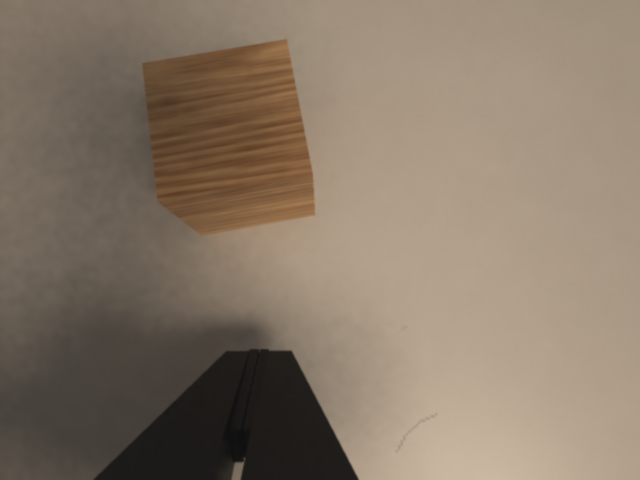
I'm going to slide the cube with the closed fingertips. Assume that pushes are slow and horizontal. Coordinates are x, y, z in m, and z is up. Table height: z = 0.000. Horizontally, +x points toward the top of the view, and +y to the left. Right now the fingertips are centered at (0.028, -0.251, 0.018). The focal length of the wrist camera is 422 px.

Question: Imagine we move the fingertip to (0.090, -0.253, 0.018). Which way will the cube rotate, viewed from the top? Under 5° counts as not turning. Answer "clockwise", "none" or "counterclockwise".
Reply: counterclockwise

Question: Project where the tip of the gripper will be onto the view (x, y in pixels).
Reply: (276, 134)

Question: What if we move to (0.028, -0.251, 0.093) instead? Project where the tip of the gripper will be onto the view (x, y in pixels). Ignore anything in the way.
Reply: (125, 435)

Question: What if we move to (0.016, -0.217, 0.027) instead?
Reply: (107, 419)
